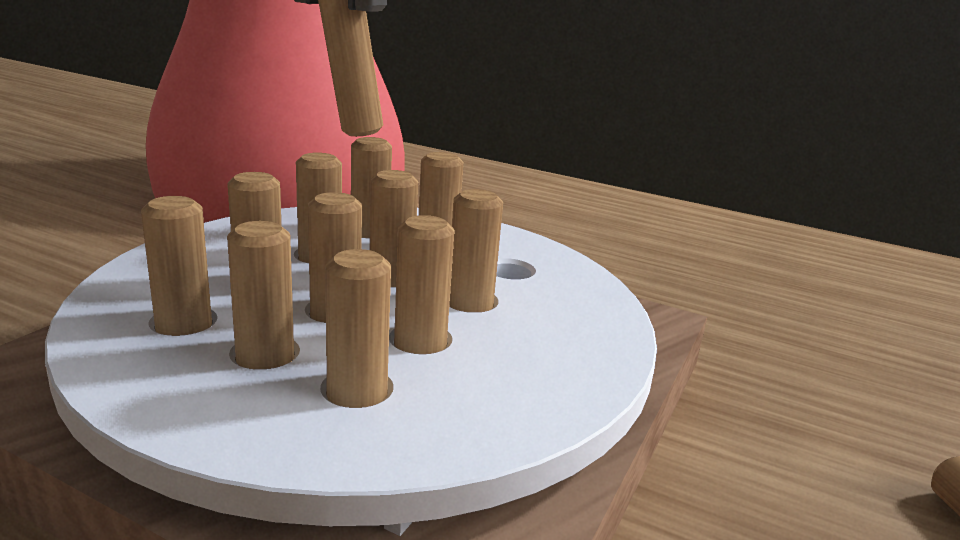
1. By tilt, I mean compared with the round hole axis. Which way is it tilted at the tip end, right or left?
right

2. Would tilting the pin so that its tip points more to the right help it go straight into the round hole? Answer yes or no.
no

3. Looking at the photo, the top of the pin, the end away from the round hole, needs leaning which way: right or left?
right

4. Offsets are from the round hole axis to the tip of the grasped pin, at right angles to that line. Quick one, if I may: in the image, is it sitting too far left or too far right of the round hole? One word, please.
left

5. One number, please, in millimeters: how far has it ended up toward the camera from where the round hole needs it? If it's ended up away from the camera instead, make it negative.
-18 mm

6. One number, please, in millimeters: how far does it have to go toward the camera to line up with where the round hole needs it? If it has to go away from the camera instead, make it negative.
+18 mm

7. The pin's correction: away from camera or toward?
Toward the camera.
